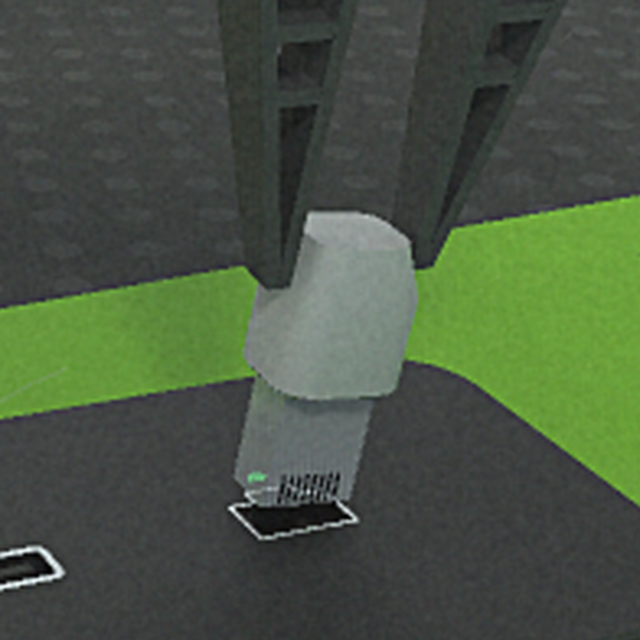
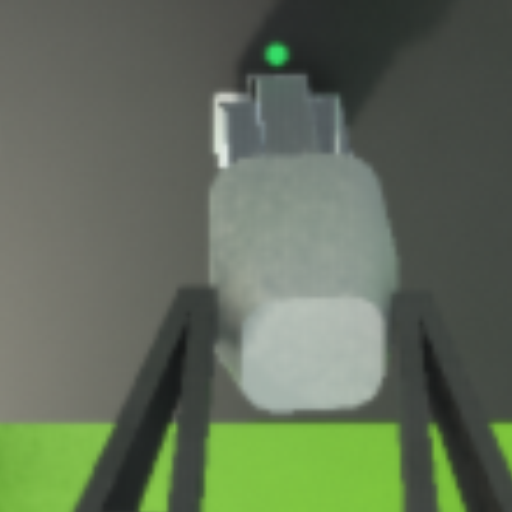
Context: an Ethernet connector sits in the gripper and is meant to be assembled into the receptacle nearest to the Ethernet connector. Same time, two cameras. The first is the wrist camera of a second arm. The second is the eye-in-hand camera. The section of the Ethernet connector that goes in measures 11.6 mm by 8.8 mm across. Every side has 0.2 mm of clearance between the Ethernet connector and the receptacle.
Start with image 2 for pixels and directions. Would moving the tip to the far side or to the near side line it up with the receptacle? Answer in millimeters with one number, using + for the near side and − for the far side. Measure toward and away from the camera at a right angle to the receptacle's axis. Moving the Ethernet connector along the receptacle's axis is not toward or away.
-1.6
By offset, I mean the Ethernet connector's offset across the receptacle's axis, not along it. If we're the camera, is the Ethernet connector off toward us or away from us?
toward us
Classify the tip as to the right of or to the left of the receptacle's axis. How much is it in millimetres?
Right, 0.2 mm
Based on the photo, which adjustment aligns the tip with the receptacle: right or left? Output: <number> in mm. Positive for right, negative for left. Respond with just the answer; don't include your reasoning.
-0.2
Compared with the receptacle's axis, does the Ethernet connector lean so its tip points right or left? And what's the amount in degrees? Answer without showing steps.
Left, 6°
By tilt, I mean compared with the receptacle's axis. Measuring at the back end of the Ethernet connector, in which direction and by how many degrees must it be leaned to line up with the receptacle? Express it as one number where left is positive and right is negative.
+6°
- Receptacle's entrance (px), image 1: (293, 513)
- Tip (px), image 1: (290, 490)
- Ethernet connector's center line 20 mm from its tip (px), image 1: (327, 333)
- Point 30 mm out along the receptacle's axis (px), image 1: (321, 274)
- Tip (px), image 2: (281, 128)
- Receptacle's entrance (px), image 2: (279, 130)
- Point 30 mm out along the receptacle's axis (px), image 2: (269, 325)
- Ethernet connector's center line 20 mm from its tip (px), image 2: (299, 254)
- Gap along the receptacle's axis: 2.2 mm
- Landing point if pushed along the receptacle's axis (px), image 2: (281, 116)
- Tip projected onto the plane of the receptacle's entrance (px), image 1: (289, 507)
